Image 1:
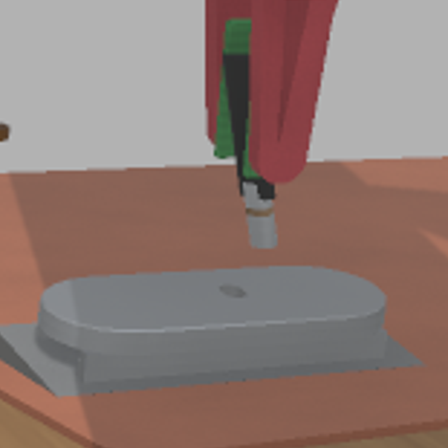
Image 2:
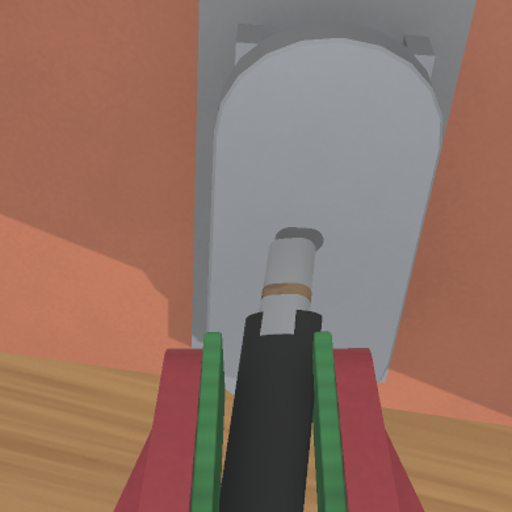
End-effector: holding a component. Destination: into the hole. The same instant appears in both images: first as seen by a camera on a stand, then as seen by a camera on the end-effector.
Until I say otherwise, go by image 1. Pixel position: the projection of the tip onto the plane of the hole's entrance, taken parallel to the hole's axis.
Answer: [259, 286]

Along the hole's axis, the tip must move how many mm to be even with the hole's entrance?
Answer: 8.2 mm

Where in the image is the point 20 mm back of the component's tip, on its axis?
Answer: [250, 143]

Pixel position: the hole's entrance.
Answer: [232, 291]

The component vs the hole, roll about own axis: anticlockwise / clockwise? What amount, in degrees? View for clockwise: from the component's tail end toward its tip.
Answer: 20° anticlockwise

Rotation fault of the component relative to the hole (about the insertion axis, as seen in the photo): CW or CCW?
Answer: CCW

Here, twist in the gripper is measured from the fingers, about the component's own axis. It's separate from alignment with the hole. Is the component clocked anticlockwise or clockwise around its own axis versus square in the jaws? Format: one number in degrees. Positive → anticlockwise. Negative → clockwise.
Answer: +16

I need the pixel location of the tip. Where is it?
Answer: [264, 245]

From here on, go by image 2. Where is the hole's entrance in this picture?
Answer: [299, 240]

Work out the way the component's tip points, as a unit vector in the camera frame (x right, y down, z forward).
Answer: [0.12, -0.73, 0.67]

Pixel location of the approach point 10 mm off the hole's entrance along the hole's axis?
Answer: [301, 294]

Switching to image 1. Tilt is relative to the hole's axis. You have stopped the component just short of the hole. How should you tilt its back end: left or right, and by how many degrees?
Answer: Right, 14°

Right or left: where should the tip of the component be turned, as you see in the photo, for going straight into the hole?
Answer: left

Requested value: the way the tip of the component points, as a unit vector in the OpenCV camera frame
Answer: [0.06, 0.95, 0.29]

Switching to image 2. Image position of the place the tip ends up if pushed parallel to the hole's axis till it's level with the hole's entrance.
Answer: [291, 203]

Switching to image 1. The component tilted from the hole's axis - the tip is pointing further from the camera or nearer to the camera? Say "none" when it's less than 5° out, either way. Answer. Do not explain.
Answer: none

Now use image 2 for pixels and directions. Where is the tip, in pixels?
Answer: [292, 246]

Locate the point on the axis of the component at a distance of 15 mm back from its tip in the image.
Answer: [278, 361]

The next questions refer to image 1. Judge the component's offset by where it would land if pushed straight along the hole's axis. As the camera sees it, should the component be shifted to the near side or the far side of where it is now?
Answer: the near side
